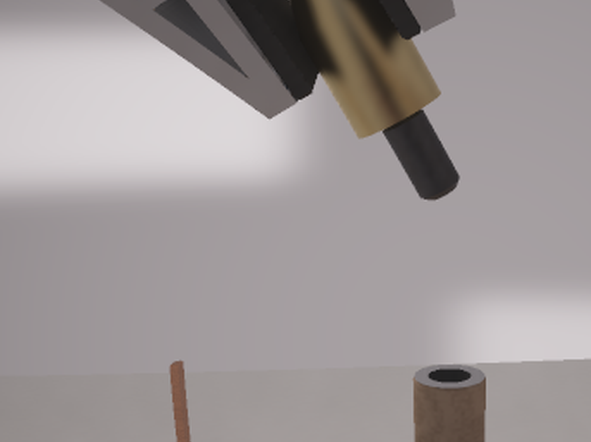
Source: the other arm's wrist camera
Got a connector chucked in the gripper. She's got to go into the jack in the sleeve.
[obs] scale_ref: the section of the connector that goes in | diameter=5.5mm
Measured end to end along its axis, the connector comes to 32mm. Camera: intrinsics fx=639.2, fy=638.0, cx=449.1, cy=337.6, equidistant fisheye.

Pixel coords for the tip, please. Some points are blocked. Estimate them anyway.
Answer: (442, 192)
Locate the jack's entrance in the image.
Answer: (449, 375)
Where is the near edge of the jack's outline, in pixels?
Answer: (449, 383)
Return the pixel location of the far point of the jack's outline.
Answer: (449, 368)
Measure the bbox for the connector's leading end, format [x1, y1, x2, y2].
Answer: [429, 184, 456, 200]
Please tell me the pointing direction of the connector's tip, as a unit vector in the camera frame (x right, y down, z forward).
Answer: [0.46, 0.77, 0.44]
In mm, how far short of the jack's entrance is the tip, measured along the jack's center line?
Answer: 26 mm
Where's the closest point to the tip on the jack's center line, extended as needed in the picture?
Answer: (449, 190)
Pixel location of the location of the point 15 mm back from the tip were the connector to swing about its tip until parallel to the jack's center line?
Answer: (442, 71)
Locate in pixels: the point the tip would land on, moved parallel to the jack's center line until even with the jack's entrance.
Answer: (443, 391)
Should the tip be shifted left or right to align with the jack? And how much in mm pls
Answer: 1 mm right
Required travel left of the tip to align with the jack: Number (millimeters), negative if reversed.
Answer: -1
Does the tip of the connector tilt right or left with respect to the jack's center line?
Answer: right
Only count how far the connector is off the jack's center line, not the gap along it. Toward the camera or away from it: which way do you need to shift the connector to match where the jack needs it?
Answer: Away
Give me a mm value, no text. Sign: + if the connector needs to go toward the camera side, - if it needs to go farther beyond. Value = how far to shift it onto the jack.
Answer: -6
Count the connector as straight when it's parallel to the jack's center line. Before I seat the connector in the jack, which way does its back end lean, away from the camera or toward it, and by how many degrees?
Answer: Toward the camera, by 14 degrees.
